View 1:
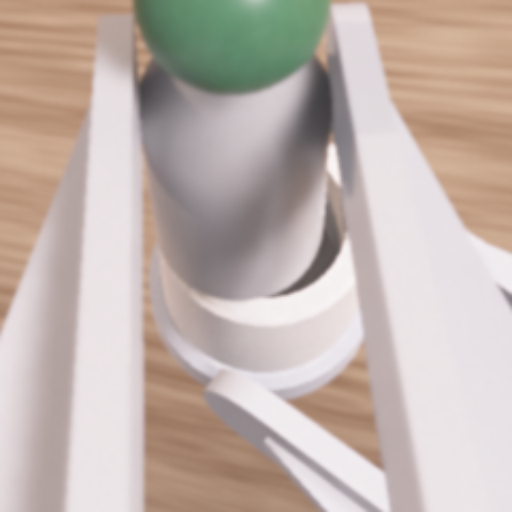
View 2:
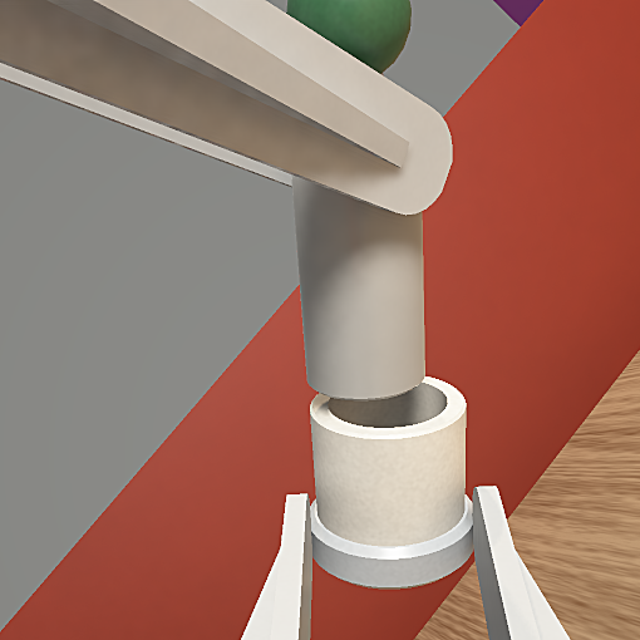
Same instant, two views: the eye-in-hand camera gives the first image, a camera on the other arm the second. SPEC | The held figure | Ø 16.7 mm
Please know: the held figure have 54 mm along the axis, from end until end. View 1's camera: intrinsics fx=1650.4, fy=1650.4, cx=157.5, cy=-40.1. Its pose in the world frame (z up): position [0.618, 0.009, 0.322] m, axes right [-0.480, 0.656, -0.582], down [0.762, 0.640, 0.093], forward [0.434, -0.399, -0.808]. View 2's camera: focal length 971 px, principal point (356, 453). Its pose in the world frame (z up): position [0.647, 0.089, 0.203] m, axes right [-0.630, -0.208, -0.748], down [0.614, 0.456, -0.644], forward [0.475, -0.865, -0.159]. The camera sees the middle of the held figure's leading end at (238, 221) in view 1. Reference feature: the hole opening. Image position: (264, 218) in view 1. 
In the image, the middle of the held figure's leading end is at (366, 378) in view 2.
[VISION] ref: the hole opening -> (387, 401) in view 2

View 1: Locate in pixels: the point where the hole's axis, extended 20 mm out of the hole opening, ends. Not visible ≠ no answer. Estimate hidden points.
(267, 138)

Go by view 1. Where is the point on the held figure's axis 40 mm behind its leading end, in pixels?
(232, 36)

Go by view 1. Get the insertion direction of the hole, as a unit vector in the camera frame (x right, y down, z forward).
[0.04, 0.50, 0.87]

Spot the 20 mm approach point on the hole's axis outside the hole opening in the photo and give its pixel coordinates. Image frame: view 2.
(383, 263)

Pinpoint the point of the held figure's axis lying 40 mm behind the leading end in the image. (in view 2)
(351, 75)

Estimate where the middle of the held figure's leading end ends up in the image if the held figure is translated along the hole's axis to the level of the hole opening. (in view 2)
(367, 399)

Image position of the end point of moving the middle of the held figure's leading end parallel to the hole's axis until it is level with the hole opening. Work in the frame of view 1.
(238, 233)

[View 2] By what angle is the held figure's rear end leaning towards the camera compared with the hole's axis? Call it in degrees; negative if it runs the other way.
-1

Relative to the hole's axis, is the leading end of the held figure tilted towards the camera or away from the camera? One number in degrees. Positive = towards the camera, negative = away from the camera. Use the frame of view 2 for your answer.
1

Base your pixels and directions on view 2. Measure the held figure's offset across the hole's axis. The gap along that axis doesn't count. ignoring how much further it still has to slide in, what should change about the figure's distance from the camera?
make it closer

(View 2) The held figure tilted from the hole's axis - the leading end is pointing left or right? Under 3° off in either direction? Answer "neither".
neither

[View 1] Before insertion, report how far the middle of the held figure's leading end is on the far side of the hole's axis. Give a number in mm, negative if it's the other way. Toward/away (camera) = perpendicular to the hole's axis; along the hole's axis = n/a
-2
